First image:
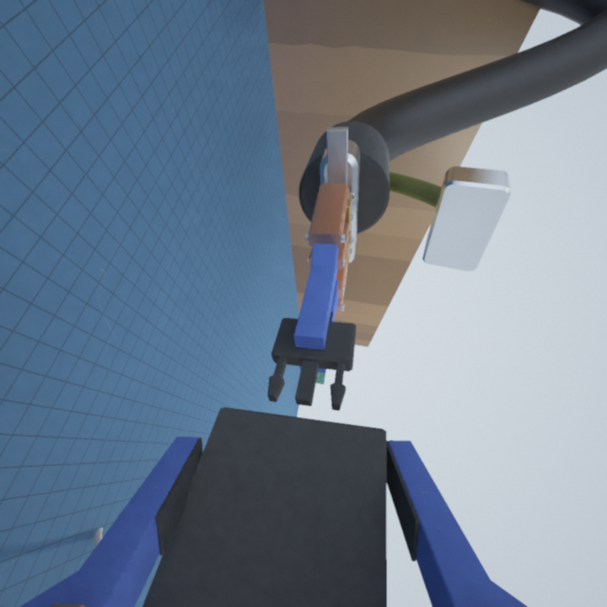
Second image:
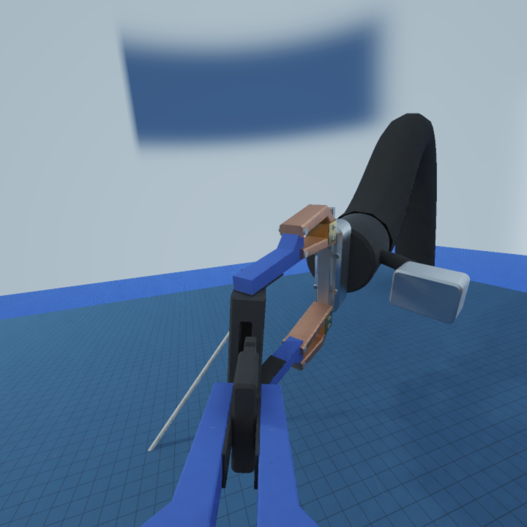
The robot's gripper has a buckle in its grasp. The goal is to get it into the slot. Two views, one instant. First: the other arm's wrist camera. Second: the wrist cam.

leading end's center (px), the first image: (303, 402)
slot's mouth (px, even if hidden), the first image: (305, 427)
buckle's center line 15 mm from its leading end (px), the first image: (309, 369)
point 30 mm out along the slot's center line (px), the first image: (317, 360)
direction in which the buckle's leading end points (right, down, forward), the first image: [-0.18, 0.71, -0.68]
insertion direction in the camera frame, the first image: [-0.18, 0.71, -0.68]
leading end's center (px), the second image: (250, 363)
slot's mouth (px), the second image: (244, 351)
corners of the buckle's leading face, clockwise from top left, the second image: (245, 336), (256, 336), (255, 389), (244, 389)
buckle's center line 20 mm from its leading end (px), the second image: (247, 391)
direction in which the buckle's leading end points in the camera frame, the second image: [0.01, -0.20, 0.98]
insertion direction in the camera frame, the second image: [0.01, -0.20, 0.98]
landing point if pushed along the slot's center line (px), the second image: (251, 355)
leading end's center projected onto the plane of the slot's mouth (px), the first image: (299, 422)
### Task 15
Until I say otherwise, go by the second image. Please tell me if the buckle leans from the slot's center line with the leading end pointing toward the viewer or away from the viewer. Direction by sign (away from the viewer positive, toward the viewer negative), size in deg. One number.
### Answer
0
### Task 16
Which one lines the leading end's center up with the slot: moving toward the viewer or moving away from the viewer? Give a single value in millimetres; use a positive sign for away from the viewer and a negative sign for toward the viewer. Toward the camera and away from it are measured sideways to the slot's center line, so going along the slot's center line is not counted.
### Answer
-2
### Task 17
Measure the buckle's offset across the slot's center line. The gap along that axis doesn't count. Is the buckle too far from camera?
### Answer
Yes
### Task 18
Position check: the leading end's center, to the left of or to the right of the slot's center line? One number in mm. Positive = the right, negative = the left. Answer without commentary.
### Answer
4
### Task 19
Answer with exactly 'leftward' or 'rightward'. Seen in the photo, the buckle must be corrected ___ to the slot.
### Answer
leftward
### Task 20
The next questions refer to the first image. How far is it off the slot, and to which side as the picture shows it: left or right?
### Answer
3 mm to the left
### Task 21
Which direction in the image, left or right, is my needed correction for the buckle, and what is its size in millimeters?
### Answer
Right, 3 mm
